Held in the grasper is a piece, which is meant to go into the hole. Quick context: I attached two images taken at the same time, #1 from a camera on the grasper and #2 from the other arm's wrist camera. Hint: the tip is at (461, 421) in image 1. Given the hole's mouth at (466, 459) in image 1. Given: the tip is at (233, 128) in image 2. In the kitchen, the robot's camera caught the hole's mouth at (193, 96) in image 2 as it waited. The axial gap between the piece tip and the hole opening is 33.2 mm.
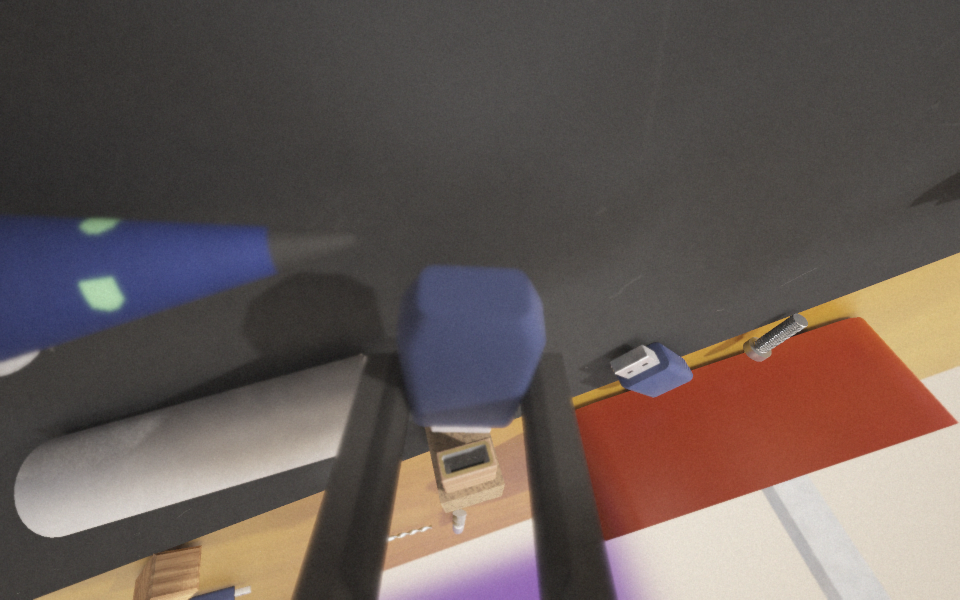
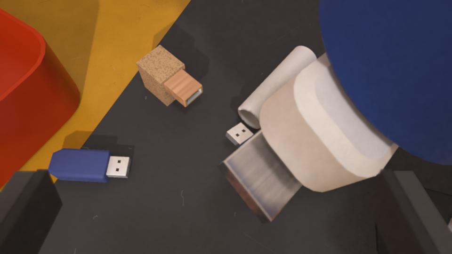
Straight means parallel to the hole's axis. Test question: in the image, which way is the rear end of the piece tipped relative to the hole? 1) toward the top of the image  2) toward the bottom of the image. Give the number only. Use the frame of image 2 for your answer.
2
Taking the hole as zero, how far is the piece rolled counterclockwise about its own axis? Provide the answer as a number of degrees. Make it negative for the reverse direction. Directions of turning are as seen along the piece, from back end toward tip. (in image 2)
-16
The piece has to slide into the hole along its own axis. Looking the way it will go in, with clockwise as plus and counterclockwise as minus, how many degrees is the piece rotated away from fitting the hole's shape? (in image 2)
+16°
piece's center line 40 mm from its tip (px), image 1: (471, 321)
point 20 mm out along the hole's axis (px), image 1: (463, 439)
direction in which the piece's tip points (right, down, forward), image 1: [-0.07, 0.57, 0.82]
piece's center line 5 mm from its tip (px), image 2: (238, 134)
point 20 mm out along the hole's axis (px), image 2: (217, 115)
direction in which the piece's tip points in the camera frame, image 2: [-0.68, -0.66, 0.34]
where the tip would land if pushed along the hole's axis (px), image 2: (194, 96)
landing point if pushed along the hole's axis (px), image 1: (465, 458)
